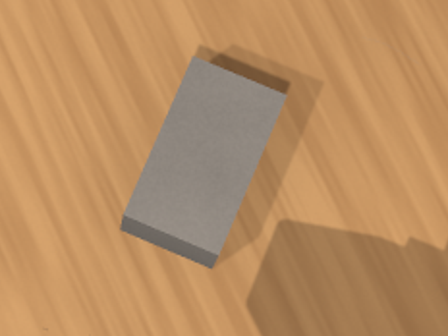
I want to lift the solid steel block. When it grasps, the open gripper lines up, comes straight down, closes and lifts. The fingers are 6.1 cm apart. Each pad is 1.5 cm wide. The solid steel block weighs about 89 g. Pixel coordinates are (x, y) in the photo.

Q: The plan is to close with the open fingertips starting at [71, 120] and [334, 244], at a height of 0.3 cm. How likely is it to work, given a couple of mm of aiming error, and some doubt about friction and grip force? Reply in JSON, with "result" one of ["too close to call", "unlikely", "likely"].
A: {"result": "likely"}
